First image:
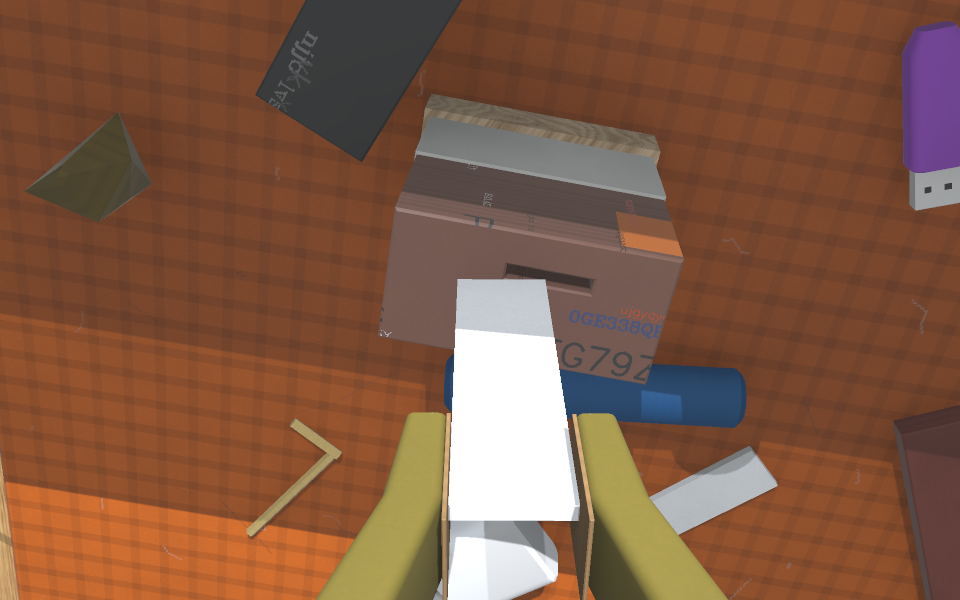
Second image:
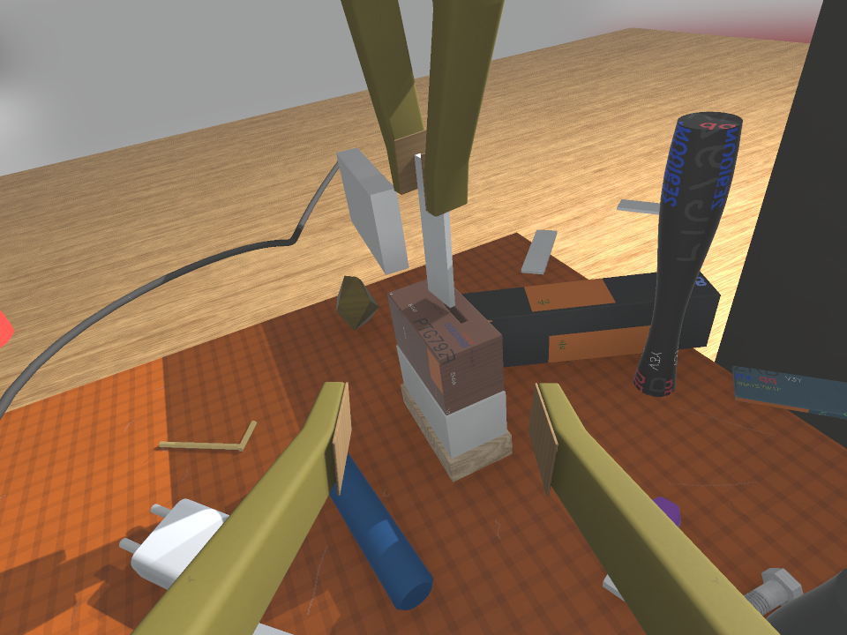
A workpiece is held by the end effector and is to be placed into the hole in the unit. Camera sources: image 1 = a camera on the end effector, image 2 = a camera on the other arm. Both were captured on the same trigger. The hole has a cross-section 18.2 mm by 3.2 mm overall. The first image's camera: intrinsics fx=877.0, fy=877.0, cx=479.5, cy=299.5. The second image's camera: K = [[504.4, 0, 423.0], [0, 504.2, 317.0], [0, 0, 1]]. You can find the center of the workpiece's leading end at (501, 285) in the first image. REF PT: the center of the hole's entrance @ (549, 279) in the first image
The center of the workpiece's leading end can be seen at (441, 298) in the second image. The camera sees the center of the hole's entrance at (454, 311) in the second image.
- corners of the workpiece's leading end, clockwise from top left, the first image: (457, 278), (545, 279), (544, 291), (457, 291)
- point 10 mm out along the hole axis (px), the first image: (549, 302)
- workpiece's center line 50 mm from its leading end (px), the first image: (509, 433)
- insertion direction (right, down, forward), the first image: [0.07, -0.46, 0.88]
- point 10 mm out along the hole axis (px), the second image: (452, 293)
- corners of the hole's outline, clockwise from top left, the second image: (442, 303), (448, 301), (467, 320), (460, 322)
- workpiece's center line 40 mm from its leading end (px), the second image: (435, 224)
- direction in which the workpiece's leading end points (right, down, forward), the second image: [0.09, 0.76, 0.65]
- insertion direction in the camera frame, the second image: [0.12, 0.79, 0.59]
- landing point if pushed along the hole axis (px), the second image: (442, 302)
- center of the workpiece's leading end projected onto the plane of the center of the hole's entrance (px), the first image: (501, 279)
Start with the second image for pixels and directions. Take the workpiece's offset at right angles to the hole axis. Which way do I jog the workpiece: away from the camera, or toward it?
toward
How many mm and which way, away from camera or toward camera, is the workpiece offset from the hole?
8.1 mm away from the camera.
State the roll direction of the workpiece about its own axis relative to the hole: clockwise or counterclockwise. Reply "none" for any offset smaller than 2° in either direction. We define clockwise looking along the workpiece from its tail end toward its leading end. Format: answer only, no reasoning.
counterclockwise
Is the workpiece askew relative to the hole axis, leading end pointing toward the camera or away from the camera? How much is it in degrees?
away, 4°
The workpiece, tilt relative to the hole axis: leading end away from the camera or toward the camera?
away
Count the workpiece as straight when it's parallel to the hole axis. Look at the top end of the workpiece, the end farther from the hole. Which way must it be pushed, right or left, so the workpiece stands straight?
Left
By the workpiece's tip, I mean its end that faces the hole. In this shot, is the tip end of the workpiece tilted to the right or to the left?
It's tilted to the left.
